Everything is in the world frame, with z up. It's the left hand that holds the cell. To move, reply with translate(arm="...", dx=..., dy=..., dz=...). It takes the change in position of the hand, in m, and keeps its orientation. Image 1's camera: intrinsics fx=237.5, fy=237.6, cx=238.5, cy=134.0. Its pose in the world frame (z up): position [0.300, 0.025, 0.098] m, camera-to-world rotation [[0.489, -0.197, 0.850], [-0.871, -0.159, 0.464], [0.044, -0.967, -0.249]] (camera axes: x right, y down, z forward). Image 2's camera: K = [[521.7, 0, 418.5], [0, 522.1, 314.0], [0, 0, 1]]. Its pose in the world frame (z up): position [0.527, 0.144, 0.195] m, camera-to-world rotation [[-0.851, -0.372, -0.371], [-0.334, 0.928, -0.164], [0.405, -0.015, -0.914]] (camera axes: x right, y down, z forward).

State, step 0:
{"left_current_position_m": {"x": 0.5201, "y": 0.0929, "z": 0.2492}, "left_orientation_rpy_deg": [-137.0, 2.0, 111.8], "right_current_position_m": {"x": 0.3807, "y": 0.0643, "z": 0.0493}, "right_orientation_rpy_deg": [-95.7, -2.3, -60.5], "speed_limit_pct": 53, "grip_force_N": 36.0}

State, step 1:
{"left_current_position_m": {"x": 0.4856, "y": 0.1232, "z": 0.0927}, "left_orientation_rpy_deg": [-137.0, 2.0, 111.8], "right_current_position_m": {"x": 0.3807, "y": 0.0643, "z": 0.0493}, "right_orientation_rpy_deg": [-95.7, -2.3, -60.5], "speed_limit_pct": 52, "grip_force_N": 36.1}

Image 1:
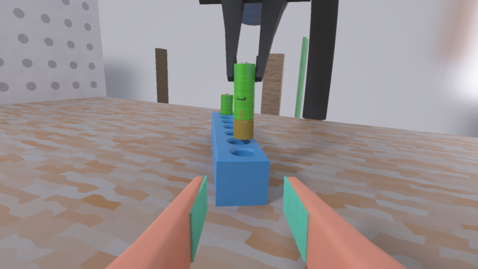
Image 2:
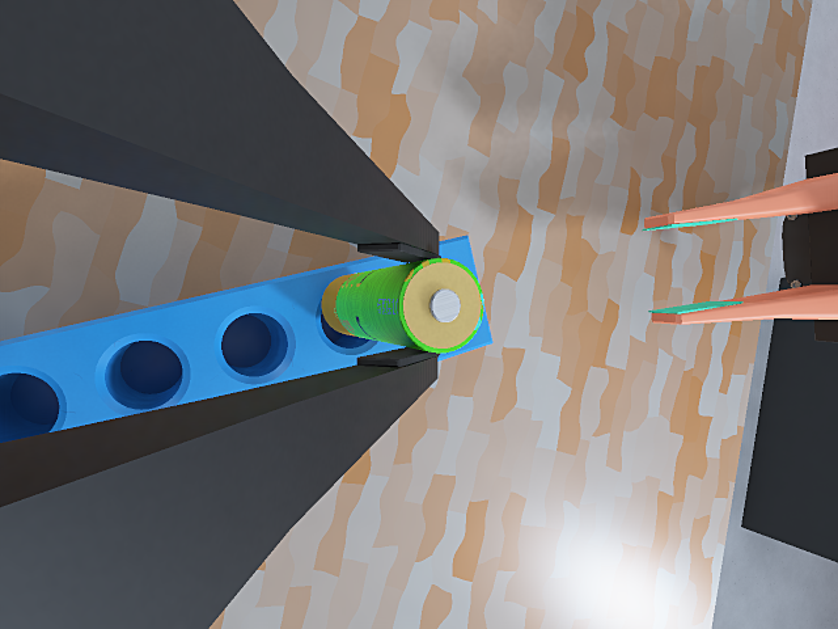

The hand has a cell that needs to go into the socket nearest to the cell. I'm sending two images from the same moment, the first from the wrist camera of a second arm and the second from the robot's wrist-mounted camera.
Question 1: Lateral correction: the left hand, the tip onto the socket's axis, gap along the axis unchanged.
translate(arm="left", dx=-0.0028, dy=0.0035, dz=0.0000)
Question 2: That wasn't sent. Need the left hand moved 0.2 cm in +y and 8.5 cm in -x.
translate(arm="left", dx=-0.0850, dy=0.0020, dz=0.0000)
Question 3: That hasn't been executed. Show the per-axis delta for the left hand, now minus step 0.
{"x": -0.0345, "y": 0.0303, "z": -0.1565}
